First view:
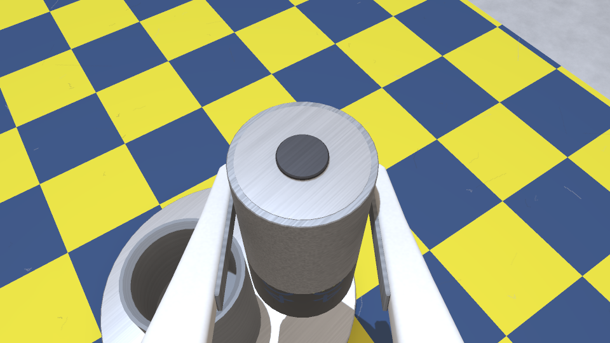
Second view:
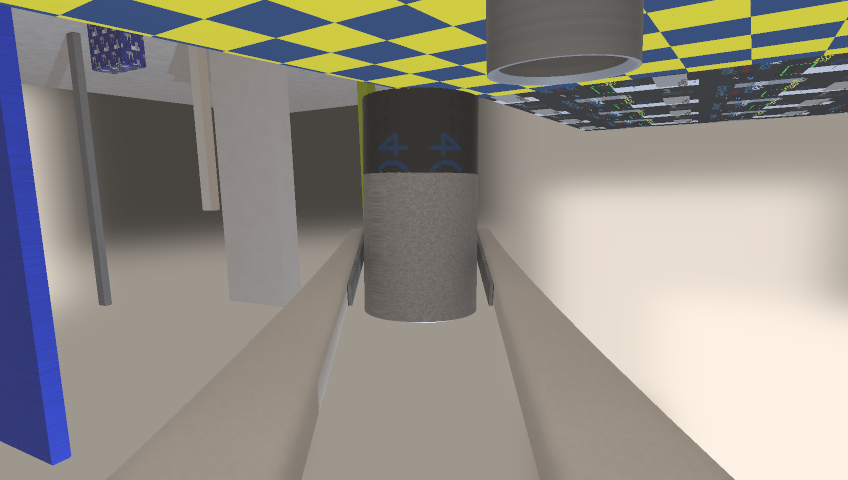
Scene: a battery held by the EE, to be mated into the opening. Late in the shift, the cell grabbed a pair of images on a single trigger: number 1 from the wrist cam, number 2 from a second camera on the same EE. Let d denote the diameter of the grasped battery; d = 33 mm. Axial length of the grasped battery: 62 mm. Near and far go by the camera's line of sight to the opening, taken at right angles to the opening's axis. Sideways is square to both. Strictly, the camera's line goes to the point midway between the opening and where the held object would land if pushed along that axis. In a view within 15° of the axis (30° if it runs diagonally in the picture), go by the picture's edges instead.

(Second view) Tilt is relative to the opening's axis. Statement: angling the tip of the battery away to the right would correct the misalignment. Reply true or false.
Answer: false

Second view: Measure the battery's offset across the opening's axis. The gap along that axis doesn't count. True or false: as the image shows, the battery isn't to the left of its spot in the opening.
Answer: False

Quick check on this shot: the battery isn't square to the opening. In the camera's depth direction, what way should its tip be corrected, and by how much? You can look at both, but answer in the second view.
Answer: Toward the camera, 2°

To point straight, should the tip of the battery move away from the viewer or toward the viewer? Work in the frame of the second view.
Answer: toward

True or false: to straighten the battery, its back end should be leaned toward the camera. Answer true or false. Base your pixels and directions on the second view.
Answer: false

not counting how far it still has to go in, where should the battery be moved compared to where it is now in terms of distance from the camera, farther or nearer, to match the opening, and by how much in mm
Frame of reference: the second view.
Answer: farther, 7 mm

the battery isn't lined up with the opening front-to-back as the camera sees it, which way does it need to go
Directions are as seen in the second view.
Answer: back, away from the camera

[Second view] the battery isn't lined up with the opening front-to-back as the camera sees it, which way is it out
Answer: forward, toward the camera
